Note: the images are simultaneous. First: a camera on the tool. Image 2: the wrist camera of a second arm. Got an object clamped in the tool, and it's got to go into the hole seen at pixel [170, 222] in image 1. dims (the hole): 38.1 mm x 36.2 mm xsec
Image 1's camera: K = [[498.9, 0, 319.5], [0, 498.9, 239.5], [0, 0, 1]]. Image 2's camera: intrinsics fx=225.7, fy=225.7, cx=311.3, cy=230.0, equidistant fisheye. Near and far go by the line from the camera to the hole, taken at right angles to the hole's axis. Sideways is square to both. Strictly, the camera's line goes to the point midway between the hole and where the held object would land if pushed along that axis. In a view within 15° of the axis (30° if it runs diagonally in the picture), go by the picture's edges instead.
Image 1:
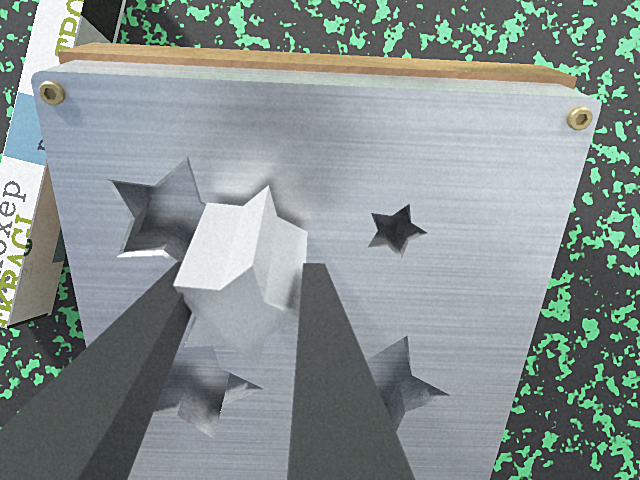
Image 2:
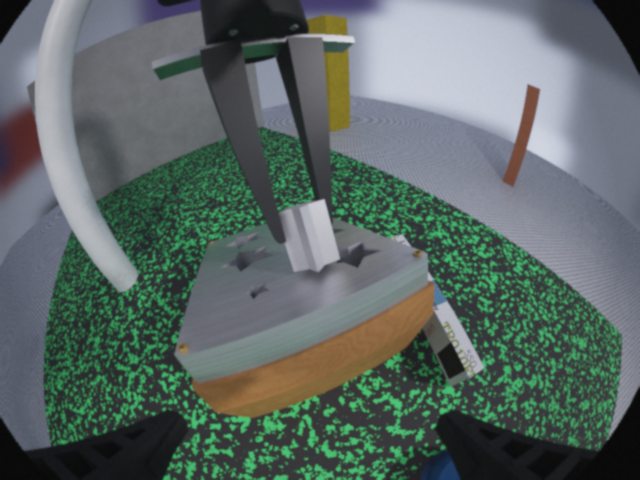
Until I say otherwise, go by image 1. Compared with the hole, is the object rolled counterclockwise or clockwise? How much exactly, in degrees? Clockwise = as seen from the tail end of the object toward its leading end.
counterclockwise, 2°
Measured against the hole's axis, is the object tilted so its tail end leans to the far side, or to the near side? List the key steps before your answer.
If it were straight, the object would be seen about 27° from end-on
It's seen about 32° from end-on
Its tail end leans 32 - 27 = 5° to the far side, so its leading end points to the near side
Answer: far side
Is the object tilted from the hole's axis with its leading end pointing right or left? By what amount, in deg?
left, 2°
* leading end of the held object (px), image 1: (253, 231)
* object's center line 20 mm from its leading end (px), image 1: (245, 270)
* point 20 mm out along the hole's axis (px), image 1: (150, 253)
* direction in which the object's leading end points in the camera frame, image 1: [0.00, -0.53, 0.85]
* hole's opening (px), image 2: (351, 254)
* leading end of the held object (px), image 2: (316, 263)
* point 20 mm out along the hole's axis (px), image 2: (345, 227)
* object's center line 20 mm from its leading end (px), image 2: (308, 234)
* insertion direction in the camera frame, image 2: [0.24, 0.93, 0.29]
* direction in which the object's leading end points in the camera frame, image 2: [0.27, 0.94, 0.21]
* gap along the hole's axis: 3.2 mm
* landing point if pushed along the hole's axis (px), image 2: (317, 267)
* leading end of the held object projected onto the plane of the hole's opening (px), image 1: (255, 226)
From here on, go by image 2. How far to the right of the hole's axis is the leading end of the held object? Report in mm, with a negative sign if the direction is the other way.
-24.2
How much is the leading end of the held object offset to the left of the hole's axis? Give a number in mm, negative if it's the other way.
24.2
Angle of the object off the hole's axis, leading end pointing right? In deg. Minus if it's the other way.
2
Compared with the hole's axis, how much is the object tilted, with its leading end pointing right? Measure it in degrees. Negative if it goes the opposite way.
2
